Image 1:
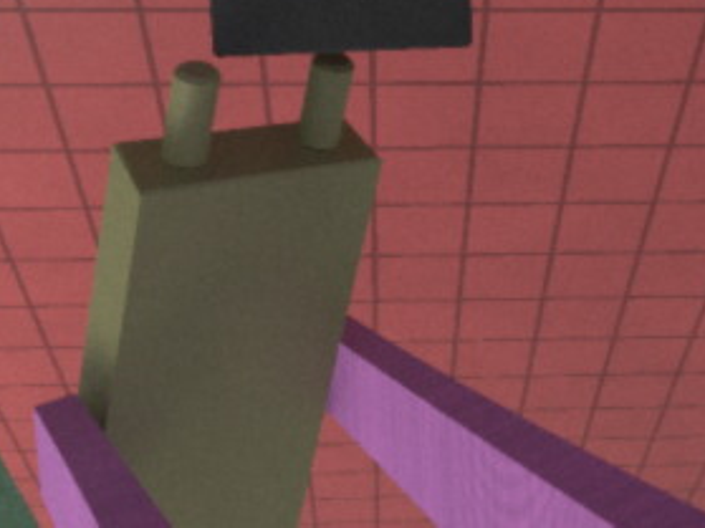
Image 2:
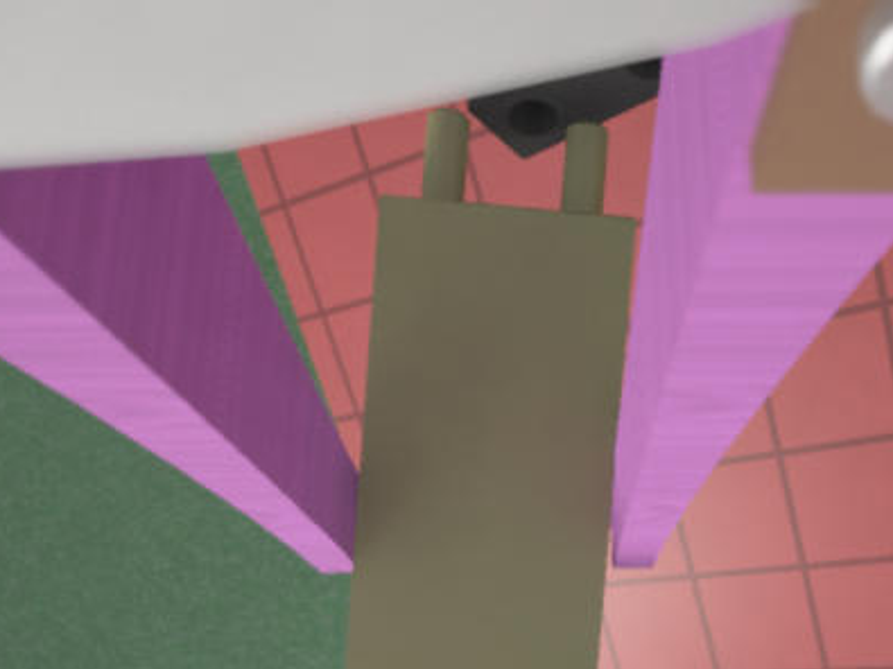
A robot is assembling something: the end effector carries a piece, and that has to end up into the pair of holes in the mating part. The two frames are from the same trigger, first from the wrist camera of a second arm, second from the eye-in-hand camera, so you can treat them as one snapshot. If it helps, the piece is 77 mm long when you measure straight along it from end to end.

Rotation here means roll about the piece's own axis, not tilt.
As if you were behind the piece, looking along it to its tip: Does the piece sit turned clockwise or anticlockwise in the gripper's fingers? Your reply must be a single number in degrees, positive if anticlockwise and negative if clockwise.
0.9
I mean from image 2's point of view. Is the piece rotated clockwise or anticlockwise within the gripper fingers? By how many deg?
anticlockwise, 0.9 deg
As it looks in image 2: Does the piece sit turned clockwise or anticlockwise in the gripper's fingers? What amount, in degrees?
anticlockwise, 0.9 deg
